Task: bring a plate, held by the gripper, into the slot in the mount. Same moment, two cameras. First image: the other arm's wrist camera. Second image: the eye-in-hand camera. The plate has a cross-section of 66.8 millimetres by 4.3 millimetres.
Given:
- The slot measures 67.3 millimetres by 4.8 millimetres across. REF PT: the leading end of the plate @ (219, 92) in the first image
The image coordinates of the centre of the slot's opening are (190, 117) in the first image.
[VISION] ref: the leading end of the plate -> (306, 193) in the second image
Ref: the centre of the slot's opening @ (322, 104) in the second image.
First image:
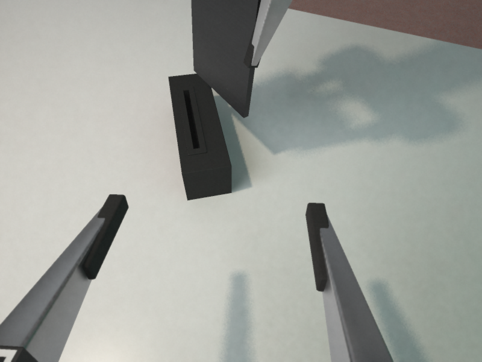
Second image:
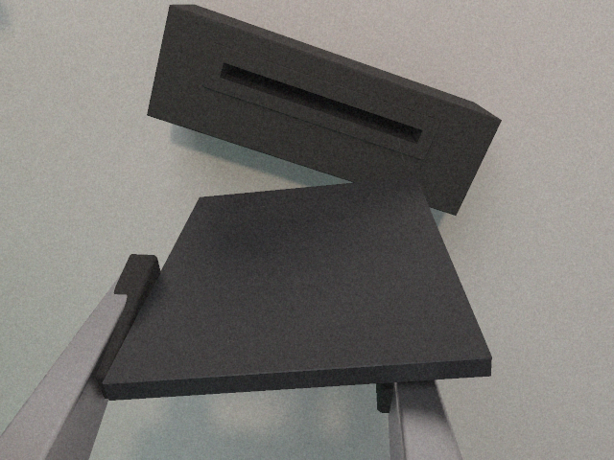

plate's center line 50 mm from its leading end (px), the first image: (222, 27)
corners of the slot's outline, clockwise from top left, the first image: (183, 90), (188, 89), (200, 148), (193, 148)
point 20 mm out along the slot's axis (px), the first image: (188, 97)
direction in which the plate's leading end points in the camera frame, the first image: [-0.09, 0.61, 0.79]
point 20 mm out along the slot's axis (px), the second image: (322, 116)
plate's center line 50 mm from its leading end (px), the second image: (300, 281)
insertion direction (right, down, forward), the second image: [0.03, -0.39, 0.92]
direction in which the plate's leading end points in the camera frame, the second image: [0.03, -0.46, 0.89]
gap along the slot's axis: 18.3 mm
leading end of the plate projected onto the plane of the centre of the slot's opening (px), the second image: (308, 175)
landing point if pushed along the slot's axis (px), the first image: (220, 110)
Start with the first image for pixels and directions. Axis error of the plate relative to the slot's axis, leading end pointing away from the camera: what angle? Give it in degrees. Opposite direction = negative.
-1
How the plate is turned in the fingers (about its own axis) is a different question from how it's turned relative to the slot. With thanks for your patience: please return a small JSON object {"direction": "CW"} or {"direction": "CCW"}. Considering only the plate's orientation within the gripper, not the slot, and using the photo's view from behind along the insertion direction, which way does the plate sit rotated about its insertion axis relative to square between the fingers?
{"direction": "CCW"}
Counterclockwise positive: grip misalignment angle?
+8°
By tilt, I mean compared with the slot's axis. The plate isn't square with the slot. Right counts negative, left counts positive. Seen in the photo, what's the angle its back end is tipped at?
-4°
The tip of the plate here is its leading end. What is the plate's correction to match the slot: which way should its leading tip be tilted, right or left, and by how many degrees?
Right, 4 degrees
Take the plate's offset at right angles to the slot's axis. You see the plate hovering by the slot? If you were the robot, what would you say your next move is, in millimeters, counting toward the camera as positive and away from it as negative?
+5.4 mm
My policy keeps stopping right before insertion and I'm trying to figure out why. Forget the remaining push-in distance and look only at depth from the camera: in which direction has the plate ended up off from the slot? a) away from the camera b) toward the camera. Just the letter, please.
a
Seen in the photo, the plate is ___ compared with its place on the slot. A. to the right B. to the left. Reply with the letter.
A
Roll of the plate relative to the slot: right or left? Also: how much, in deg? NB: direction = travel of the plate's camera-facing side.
right, 25°
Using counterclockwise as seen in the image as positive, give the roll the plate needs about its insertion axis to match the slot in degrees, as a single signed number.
-25
